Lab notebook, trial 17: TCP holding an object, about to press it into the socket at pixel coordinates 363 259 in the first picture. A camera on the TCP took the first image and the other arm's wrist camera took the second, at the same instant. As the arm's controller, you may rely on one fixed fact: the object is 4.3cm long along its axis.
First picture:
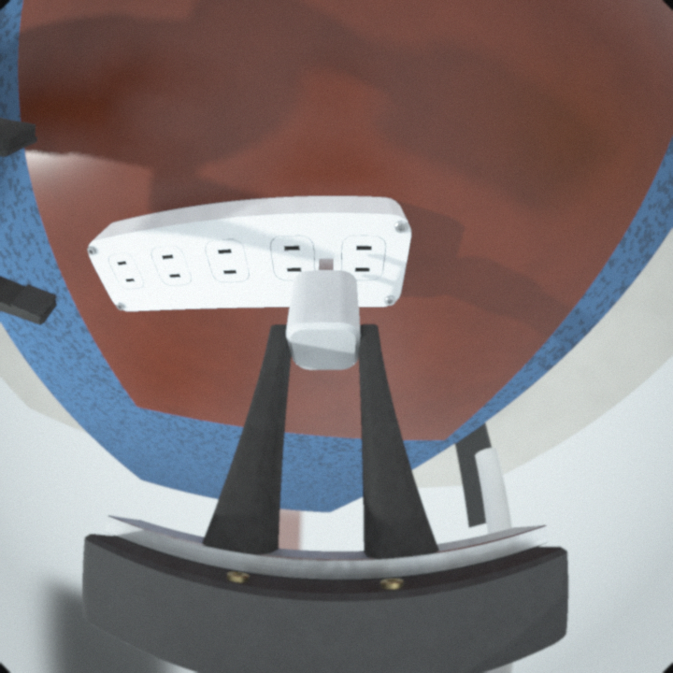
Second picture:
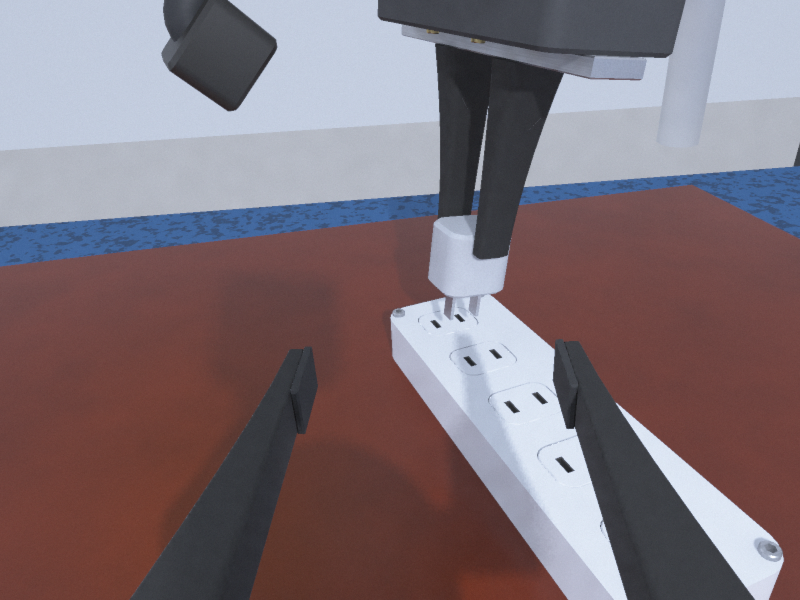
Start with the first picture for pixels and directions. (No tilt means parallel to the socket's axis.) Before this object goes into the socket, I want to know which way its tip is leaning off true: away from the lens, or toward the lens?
Toward the lens
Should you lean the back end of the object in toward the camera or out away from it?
toward
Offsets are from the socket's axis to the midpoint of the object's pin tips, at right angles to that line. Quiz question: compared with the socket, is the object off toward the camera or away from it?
Toward it
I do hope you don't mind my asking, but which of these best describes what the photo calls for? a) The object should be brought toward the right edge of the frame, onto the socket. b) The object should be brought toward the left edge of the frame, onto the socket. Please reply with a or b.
a
